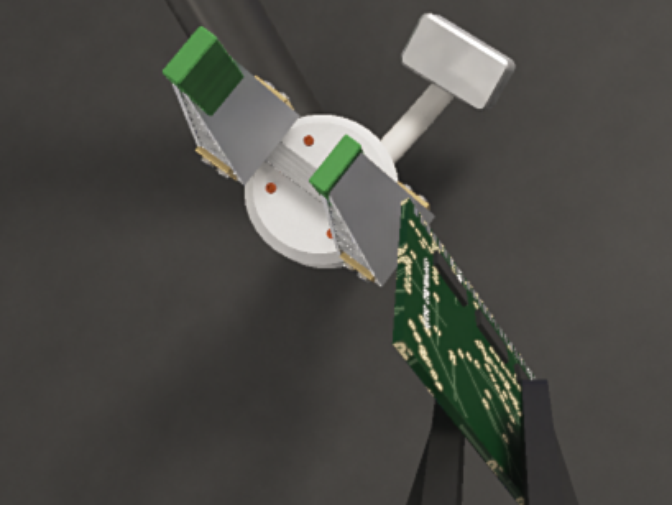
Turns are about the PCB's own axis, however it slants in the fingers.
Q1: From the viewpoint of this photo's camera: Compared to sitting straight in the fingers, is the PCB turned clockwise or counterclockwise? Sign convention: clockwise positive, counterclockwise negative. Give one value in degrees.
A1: -31
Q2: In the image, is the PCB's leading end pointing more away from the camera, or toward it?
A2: Away
